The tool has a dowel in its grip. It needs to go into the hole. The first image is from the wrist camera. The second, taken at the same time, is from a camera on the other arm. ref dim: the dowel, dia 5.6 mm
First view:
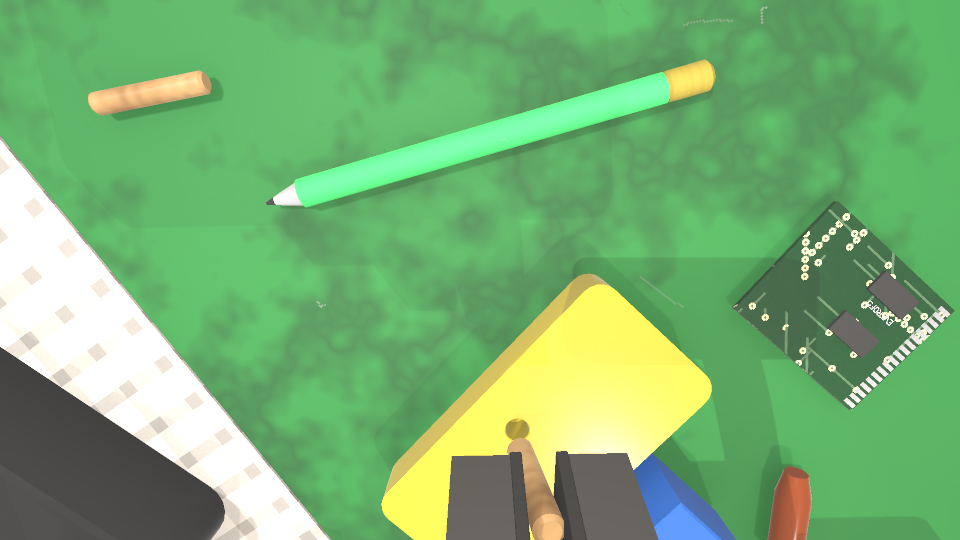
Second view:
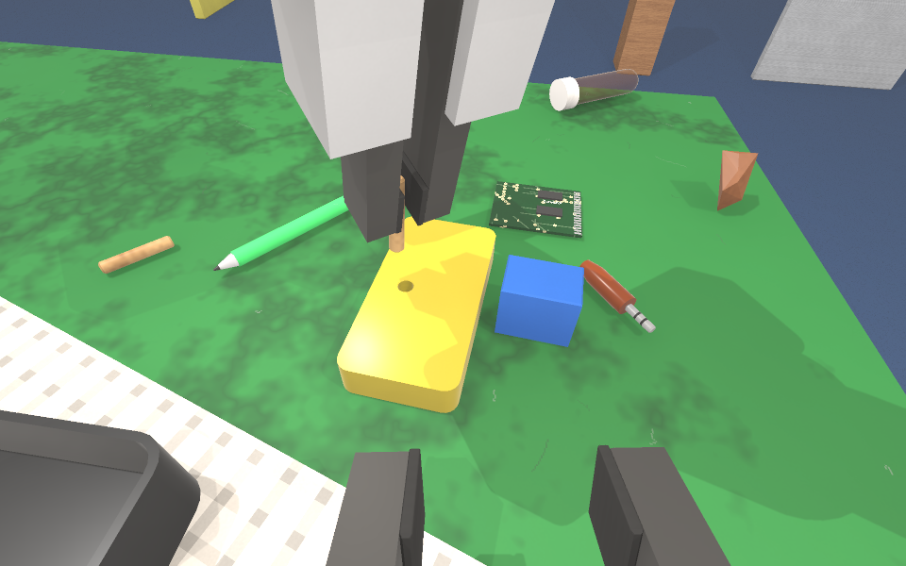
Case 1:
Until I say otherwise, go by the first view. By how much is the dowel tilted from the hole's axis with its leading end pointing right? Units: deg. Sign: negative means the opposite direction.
-6
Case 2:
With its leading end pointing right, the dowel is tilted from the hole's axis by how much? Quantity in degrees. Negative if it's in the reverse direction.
-6
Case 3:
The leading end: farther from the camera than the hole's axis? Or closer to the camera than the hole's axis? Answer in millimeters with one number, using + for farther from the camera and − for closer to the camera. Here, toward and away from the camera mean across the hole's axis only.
-4.3
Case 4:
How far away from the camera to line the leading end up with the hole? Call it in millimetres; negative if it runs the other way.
4.3
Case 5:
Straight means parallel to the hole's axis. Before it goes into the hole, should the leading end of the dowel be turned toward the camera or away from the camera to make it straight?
toward
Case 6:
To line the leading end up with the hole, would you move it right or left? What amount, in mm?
Right, 0.1 mm
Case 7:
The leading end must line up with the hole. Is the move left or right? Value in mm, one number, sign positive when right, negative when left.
0.1
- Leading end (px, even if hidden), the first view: x=519, y=448
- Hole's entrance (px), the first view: x=517, y=430
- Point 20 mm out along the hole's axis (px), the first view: x=523, y=476
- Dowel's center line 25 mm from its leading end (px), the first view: x=544, y=517
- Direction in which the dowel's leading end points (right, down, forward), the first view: [-0.09, -0.11, 0.99]
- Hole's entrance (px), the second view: x=405, y=285
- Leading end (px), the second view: x=396, y=249
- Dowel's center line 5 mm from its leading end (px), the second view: x=396, y=237
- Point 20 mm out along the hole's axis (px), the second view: x=402, y=247
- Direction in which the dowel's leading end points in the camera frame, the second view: [-0.08, 0.76, 0.64]
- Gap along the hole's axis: 16.2 mm
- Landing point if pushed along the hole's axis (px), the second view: x=399, y=279
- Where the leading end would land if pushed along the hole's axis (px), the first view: x=514, y=414
